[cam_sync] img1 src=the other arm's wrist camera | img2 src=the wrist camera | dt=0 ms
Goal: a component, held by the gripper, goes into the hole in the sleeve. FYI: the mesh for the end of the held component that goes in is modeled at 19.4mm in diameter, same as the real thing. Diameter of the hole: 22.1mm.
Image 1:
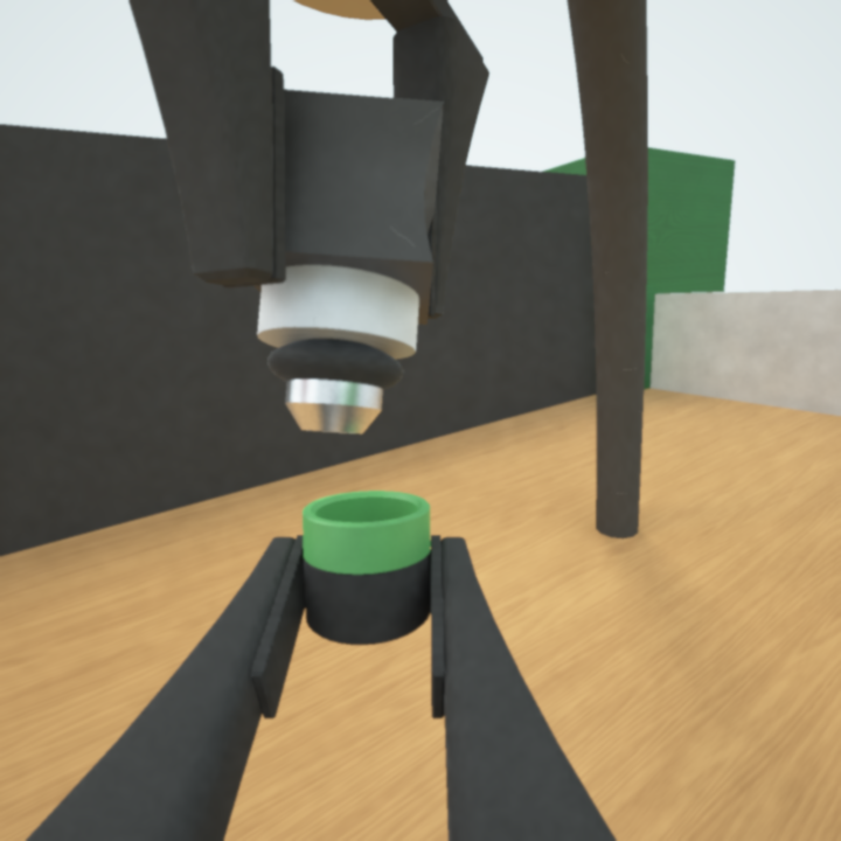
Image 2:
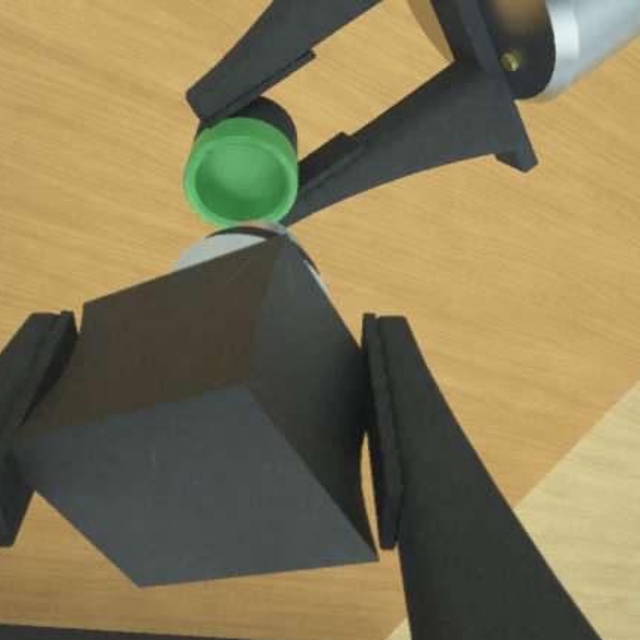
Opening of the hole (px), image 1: [367, 505]
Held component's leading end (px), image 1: [332, 431]
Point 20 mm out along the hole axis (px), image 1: [365, 413]
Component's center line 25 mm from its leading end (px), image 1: [341, 312]
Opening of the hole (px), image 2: [240, 186]
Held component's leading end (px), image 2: [266, 242]
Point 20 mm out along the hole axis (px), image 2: [232, 239]
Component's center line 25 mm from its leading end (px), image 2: [238, 328]
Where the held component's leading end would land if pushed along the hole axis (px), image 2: [269, 198]
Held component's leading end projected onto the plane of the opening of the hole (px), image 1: [334, 511]

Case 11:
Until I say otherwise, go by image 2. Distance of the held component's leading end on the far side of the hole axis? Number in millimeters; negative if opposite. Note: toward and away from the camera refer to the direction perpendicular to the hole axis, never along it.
+2

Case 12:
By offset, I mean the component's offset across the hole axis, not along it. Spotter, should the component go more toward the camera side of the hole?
Yes

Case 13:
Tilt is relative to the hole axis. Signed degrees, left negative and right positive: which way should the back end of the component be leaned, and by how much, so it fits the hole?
+9°

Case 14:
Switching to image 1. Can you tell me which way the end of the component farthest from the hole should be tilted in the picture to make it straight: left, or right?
Left

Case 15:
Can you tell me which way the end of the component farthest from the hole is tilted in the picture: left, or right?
Right
